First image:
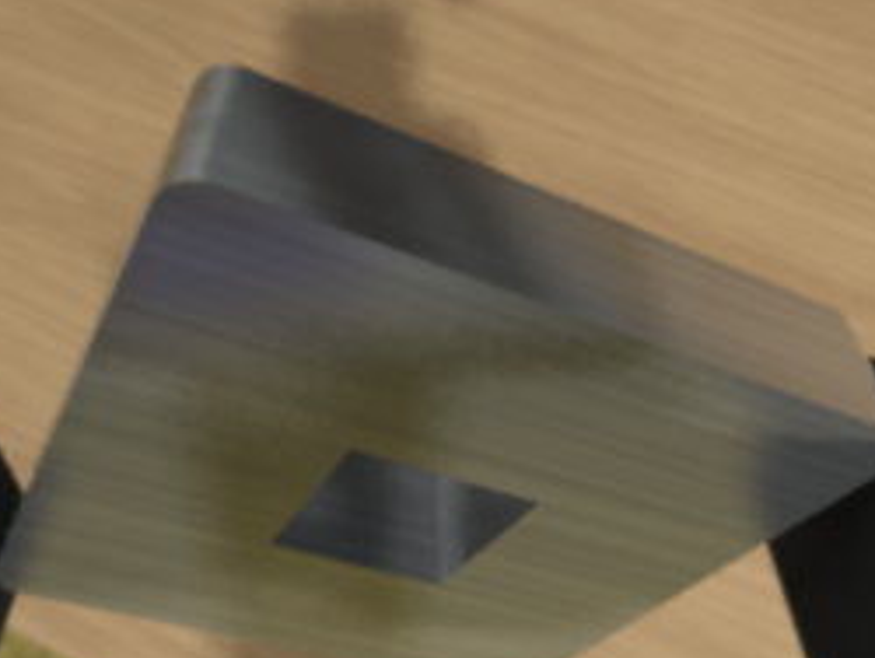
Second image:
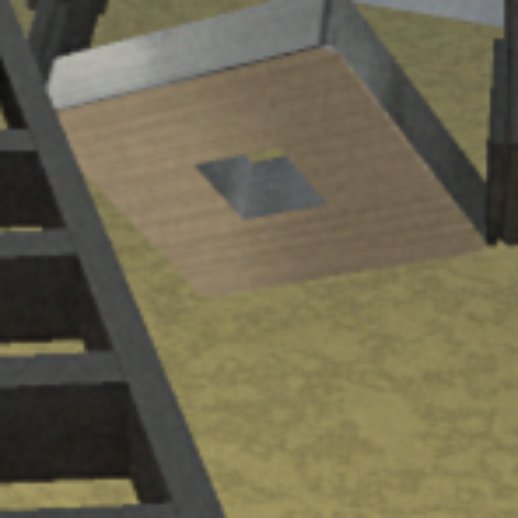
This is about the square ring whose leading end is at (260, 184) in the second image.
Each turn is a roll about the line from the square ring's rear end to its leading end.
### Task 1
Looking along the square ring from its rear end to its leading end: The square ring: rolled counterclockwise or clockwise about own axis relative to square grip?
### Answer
Clockwise
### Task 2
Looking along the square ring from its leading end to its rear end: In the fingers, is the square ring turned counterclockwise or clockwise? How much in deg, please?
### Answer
26.7° counterclockwise
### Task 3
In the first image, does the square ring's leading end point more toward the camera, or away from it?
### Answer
Away
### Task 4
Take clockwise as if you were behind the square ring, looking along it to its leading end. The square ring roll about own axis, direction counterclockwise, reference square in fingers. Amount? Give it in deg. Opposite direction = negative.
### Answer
-26.7
